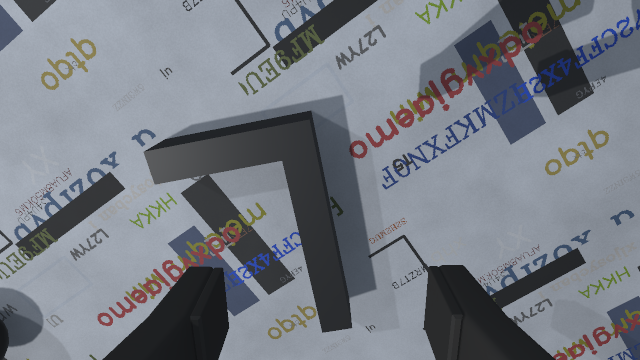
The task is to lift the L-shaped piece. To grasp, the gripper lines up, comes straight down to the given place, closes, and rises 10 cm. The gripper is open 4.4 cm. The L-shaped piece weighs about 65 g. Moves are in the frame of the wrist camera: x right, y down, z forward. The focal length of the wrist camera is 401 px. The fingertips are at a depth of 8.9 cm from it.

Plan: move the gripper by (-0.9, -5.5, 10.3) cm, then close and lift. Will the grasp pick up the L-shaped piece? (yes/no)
no

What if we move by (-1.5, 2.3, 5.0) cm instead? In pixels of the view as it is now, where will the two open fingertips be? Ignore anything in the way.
(216, 320) and (342, 320)

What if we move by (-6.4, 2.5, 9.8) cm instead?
(138, 290) and (232, 289)

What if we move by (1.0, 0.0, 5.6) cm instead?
(290, 252) and (412, 251)
